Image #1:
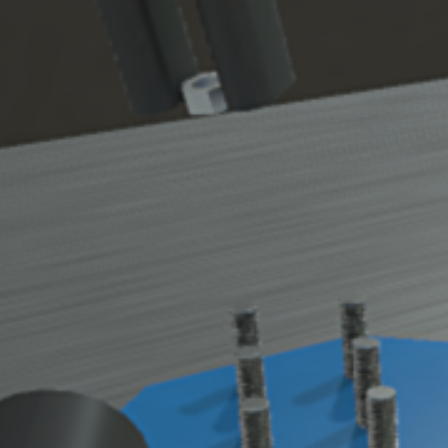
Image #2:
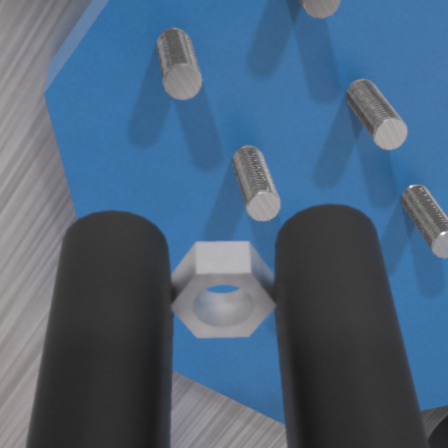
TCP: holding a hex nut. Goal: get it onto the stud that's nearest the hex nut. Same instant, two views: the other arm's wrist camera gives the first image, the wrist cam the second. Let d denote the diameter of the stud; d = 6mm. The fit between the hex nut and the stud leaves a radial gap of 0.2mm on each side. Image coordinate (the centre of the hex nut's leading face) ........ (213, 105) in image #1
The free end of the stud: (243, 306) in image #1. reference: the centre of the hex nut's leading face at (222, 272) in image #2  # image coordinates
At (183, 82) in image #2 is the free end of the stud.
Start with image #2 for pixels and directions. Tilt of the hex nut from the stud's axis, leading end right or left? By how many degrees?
Right, 8°
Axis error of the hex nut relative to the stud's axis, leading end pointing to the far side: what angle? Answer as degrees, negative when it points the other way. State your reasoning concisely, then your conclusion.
Leading end at (222, 272)
10 mm back along its center line: (224, 342)
If it were straight, that would be at (234, 327)
The difference has a component of 13.8 px to the far side
At about 8.02 px/mm, that's 13.8 / 8.02 = 1.7 mm
Its tail end leans asin(1.7 / 10) = 10° that way, so its leading end points to the near side
=> -10
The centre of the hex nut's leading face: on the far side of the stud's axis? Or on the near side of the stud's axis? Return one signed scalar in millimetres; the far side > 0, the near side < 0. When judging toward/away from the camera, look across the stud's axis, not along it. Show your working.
Image #2: leading end at (222, 272), stud at (183, 82)
Image #1: leading end at (213, 105), stud at (243, 306)
Let g be the gap along the axis, d the offset away from image #2's camera, and s the offset to the right in image #2
s ≈ -0.6 mm
In image #2 it looks 20.6 mm out along the axis: 0.35 g + 0.94 d + 0.01 s = 20.6
In image #1 it looks 41.5 mm out along the axis: 0.93 g - 0.34 d - 0.12 s = 41.5
Solving: g = 46.3 mm, d = 4.7 mm
=> 4.7
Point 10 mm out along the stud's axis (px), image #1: (239, 264)
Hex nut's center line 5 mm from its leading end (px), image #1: (206, 82)
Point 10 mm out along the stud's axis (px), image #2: (188, 107)
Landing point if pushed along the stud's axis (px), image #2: (186, 112)
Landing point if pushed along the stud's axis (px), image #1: (234, 314)
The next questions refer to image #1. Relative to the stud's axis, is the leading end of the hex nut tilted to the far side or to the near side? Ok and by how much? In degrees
Far side, 7°
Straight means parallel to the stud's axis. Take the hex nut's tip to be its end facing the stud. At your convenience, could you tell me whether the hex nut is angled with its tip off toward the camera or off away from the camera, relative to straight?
Away
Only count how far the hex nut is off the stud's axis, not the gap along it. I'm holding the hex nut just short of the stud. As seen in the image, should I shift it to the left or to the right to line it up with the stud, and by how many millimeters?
To the right, 2.2 mm
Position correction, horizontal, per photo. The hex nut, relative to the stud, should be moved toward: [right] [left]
Right
